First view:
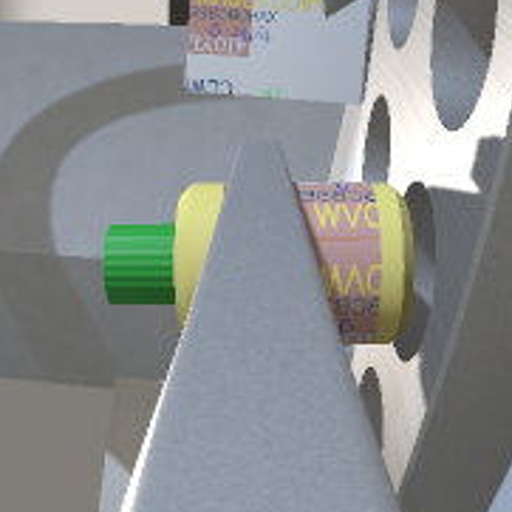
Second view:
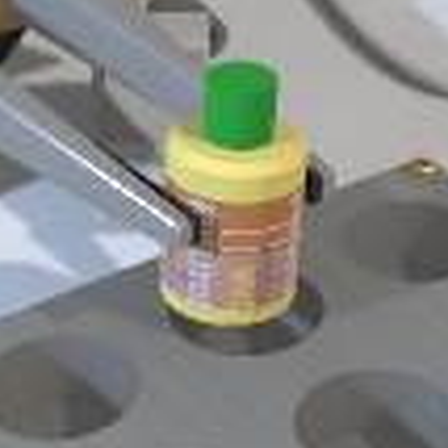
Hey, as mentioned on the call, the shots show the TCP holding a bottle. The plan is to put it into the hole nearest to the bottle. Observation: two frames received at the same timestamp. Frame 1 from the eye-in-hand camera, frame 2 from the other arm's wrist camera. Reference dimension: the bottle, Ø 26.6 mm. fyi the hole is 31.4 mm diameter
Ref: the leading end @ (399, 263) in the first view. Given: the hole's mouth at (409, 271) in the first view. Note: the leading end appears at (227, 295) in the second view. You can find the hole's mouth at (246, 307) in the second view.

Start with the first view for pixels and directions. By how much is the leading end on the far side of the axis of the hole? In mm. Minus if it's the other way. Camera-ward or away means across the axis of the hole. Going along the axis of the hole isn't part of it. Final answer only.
-3.6

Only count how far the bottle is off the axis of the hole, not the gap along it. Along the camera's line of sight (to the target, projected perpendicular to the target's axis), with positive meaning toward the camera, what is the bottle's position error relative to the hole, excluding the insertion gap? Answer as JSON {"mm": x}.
{"mm": 3.6}
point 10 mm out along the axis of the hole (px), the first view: (352, 267)
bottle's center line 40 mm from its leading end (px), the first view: (159, 264)
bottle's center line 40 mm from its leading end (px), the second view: (239, 115)
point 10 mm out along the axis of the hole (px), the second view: (246, 266)
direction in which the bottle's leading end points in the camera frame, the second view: [-0.11, 0.79, 0.61]
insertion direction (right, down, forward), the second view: [-0.05, 0.76, 0.65]
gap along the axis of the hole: 2.8 mm
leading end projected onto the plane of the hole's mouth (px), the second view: (227, 306)
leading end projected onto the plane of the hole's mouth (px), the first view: (415, 264)
